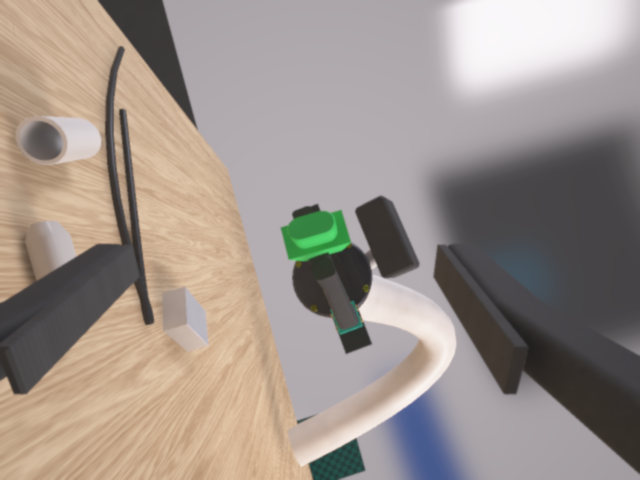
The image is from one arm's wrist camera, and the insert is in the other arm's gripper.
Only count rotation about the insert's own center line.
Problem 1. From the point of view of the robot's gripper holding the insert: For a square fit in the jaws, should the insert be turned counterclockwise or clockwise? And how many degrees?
clockwise, 5°

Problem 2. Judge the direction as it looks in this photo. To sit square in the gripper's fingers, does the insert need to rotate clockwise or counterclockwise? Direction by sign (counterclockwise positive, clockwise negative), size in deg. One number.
+5

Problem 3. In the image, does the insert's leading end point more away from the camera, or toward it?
toward

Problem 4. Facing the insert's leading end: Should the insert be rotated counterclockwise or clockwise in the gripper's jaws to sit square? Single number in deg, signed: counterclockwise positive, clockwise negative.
+5

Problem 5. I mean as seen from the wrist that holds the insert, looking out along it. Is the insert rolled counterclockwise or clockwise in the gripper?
counterclockwise
